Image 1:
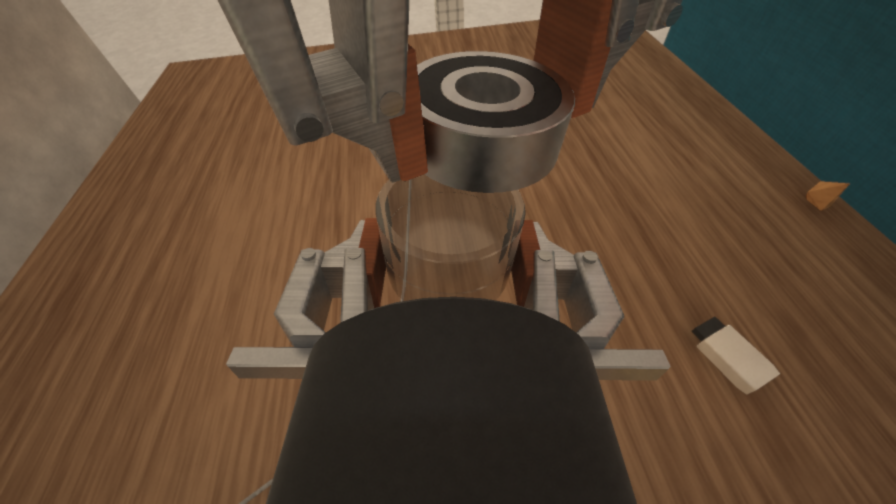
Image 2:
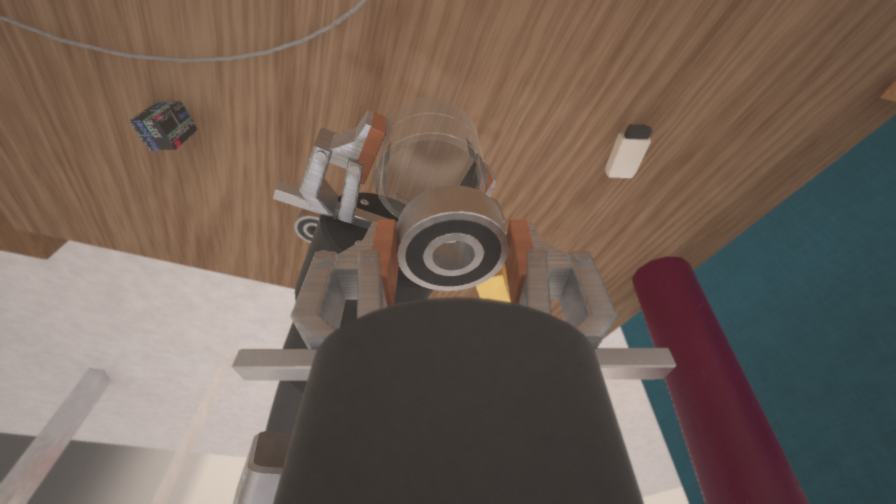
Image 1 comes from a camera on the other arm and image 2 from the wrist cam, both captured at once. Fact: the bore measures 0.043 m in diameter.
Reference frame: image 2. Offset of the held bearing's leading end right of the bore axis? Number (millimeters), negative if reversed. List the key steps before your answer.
Leading end at (450, 228), bore at (431, 185)
Gap along the axis ≈ 24.0 mm
Pushed straight in, it lands at (446, 192)
Its miss has a component of 14.3 px right
Scale that way ≈ 2.25 px/mm
Offset = 14.3 / 2.25 = 6.4 mm
So: +6.4

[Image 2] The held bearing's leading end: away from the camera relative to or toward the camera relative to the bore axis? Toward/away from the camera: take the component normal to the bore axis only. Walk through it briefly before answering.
Image 2: leading end at (450, 228), bore at (431, 185)
Image 1: leading end at (481, 141), bore at (450, 202)
Let g be the gap along the axis, d the offset away from image 2's camera, and s the offset to the right in image 2
s ≈ 6.3 mm
In image 2 it looks 17.6 mm out along the axis: 0.58 g + 0.81 d - 0.03 s = 17.6
In image 1 it looks 16.9 mm out along the axis: 0.72 g - 0.58 d + 0.37 s = 16.9
Solving: g = 24.1 mm, d = 4.7 mm
So: away

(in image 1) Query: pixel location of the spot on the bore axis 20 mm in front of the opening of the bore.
(452, 152)

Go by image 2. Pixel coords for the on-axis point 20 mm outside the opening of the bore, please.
(433, 214)

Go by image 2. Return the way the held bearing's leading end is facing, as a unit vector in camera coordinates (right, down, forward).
[-0.08, -0.71, 0.70]

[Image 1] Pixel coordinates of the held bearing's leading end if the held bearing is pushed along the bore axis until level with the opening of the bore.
(474, 204)

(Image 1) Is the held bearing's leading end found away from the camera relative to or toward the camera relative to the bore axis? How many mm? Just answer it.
toward, 0.2 mm

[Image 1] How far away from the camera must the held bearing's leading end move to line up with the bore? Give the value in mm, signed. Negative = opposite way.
+0.2
